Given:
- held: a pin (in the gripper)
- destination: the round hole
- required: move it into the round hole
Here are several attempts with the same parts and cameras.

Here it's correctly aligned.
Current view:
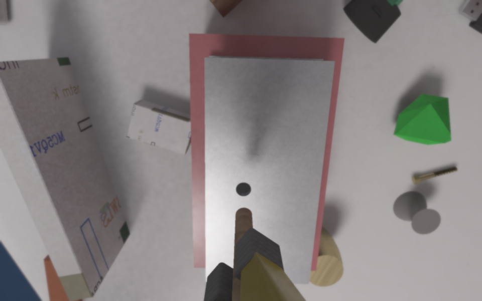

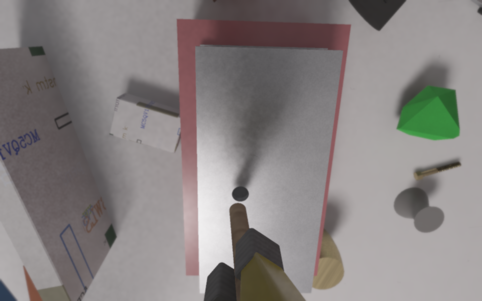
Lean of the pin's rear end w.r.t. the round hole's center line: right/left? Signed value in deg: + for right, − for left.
3
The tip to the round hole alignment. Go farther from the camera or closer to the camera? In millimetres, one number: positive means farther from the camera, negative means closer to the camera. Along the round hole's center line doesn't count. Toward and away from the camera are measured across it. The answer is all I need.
-1.9

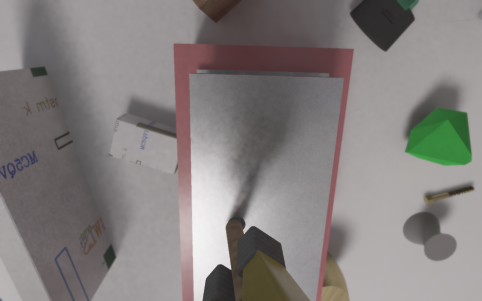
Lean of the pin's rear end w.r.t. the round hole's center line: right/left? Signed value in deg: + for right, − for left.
6
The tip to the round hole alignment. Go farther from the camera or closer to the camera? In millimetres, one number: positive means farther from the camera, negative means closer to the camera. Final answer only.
-1.1

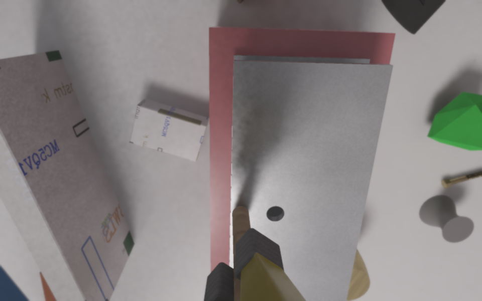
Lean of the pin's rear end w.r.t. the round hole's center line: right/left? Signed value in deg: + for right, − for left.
1
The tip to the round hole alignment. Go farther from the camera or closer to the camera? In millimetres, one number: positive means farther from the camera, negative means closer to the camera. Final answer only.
2.8

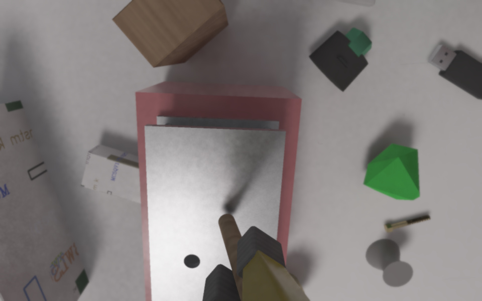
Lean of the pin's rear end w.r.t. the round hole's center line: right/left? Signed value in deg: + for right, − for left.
10
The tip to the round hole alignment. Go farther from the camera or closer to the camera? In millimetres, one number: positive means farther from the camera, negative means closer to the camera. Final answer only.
26.1

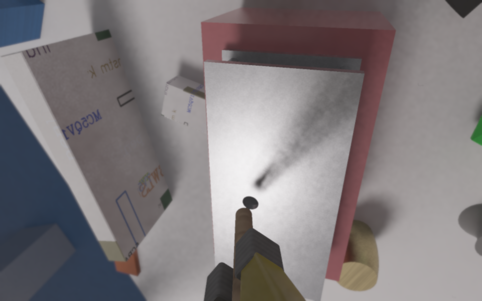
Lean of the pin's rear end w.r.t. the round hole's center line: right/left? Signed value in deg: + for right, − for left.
11
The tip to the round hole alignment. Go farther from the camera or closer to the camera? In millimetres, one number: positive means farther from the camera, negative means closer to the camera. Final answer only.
2.2

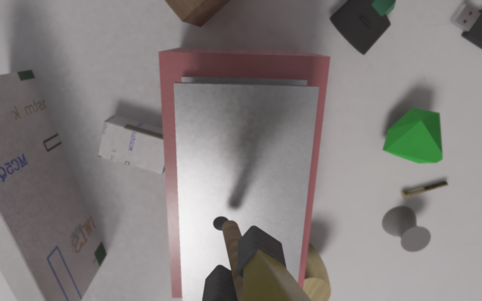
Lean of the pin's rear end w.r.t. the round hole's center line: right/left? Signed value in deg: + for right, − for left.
7
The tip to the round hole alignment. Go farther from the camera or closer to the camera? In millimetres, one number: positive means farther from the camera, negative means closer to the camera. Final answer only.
3.4

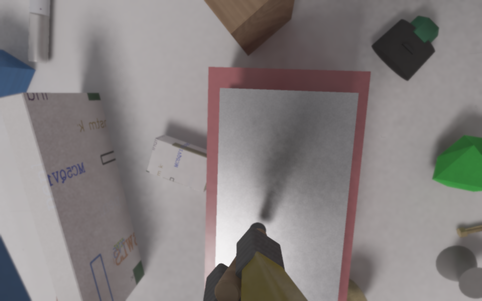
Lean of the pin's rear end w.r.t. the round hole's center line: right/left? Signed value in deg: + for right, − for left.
-7
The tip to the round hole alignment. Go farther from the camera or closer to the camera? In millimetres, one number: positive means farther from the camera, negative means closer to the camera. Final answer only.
1.2
